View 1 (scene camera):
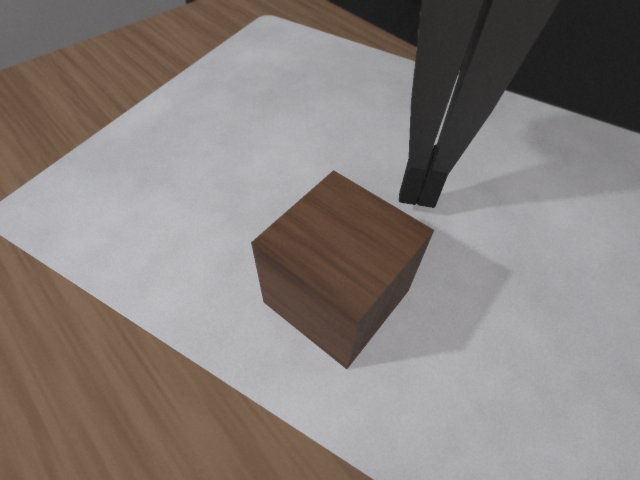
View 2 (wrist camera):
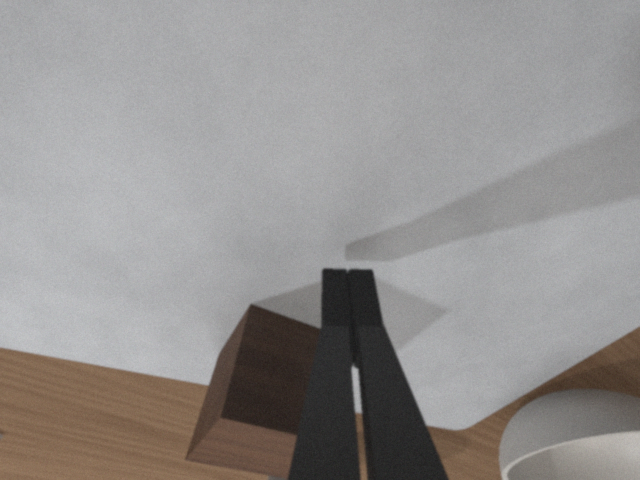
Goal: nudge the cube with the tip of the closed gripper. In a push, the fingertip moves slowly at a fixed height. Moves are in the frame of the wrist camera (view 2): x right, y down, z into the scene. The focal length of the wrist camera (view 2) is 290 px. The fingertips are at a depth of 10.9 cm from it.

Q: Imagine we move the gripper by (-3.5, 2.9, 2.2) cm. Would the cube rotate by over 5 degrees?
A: Yes

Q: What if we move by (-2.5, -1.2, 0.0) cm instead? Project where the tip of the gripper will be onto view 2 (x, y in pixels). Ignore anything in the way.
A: (280, 243)

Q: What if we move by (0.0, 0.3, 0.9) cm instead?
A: (344, 280)

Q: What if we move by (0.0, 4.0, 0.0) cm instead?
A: (346, 383)
